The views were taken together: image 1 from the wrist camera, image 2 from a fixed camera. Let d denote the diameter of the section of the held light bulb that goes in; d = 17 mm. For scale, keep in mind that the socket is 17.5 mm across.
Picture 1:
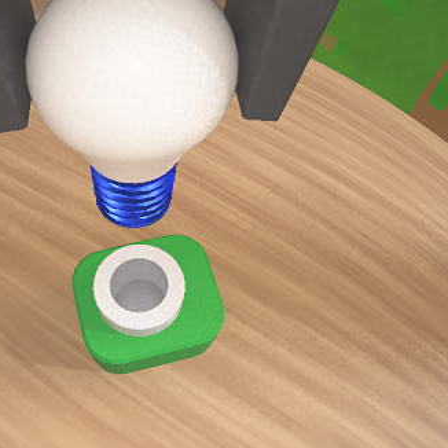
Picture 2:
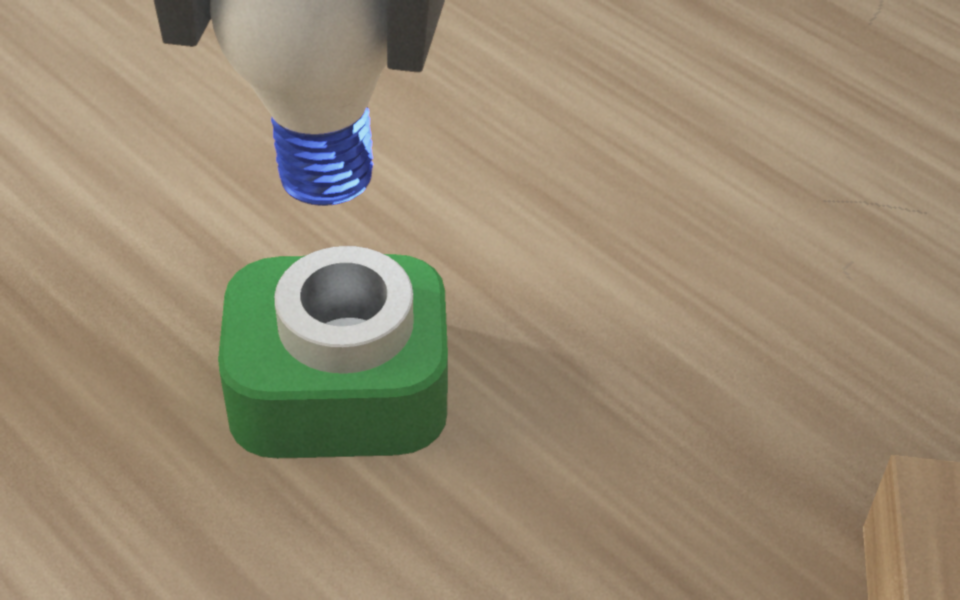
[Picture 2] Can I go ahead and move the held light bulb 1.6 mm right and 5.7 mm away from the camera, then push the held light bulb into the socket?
Yes. It's already straight, so go ahead.

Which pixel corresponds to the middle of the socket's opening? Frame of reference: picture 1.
(138, 284)

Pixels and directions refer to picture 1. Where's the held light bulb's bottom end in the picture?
(133, 197)

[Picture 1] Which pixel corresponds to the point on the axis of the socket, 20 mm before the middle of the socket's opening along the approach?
(137, 254)

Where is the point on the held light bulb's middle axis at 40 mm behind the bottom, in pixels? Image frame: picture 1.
(131, 44)

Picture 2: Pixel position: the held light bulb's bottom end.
(326, 176)

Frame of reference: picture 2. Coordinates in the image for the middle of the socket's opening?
(343, 293)

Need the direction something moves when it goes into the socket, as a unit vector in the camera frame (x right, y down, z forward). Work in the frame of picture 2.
[-0.02, 0.68, 0.74]

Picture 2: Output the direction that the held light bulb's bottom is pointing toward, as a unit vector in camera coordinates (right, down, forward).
[0.00, 0.69, 0.73]

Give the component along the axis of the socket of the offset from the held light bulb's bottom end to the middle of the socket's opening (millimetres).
37.0 mm

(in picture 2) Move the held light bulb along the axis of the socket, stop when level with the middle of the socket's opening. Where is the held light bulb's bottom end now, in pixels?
(337, 315)

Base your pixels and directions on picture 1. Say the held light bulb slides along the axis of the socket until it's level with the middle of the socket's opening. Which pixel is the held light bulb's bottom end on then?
(138, 266)

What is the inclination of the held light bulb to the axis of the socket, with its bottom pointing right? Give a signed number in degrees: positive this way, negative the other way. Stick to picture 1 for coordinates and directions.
-1

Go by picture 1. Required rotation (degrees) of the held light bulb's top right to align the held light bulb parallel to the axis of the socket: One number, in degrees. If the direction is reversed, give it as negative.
-1
